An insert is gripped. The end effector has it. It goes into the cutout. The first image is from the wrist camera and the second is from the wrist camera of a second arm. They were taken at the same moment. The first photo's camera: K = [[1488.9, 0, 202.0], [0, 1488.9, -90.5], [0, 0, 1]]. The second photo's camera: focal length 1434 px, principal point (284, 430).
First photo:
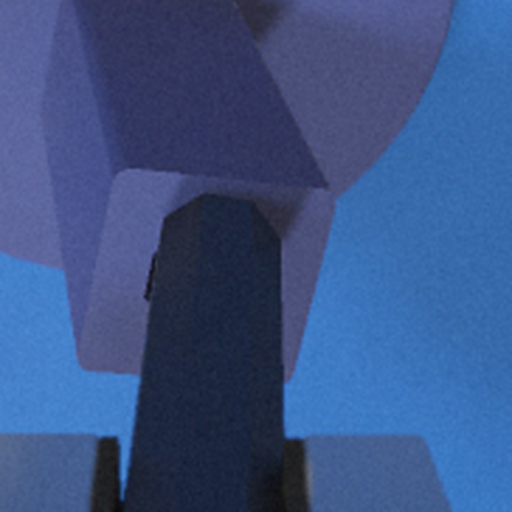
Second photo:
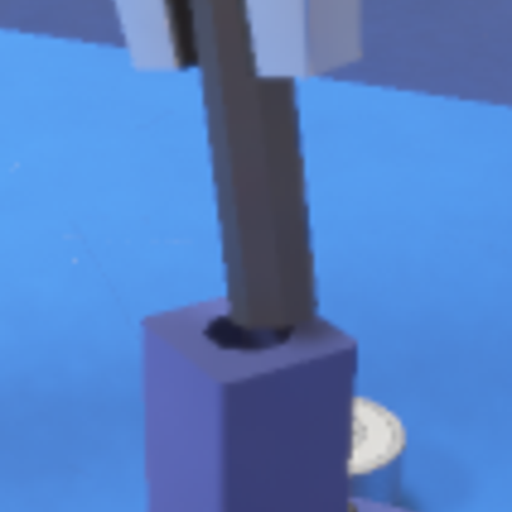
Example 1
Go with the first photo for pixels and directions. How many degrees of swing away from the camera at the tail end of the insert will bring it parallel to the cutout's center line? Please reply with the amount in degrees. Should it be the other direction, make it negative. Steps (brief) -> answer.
Tip at (217, 249)
30 mm back along its center line: (206, 437)
If it were straight, that would be at (283, 442)
The difference has a component of 24.4 px toward the camera
At about 10.25 px/mm, that's 24.4 / 10.25 = 2.4 mm
Its tail end leans asin(2.4 / 30) = 5° that way, so its tip points away from the camera
Answer: 5

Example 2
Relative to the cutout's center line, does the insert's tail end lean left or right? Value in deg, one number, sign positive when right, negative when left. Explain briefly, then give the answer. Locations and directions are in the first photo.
Tip at (217, 249)
30 mm back along its center line: (206, 437)
If it were straight, that would be at (283, 442)
The difference has a component of 71.1 px left
At about 12.51 px/mm, that's 71.1 / 12.51 = 5.7 mm
Its tail end leans asin(5.7 / 30) = 11° that way, so its tip points right
Answer: -11

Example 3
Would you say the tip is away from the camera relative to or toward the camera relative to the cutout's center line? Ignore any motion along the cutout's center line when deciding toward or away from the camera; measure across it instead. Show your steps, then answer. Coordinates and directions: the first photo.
The first photo: tip at (217, 249), cutout at (206, 281)
The second photo: tip at (274, 315), cutout at (248, 331)
Let g be the gap along the axis, d the offset away from the first photo's camera, and s the offset to the right in the first photo
s ≈ 2.0 mm
In the first photo it looks -2.6 mm out along the axis: 0.55 g + 0.84 d - 0.01 s = -2.6
In the second photo it looks 2.3 mm out along the axis: 0.89 g - 0.39 d - 0.23 s = 2.3
Solving: g = 1.4 mm, d = -4.0 mm
Answer: Toward

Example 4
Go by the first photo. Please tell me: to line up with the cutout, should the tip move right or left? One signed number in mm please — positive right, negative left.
-2.0

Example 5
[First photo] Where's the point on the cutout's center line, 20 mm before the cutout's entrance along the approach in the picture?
(244, 402)

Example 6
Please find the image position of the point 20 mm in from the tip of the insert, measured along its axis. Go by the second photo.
(259, 176)

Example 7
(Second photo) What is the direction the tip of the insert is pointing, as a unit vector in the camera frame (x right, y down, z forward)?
[0.10, 0.92, 0.37]

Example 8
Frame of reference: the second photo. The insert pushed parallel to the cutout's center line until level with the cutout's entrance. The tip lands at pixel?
(274, 323)

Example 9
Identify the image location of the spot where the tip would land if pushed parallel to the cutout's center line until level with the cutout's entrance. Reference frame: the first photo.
(215, 242)
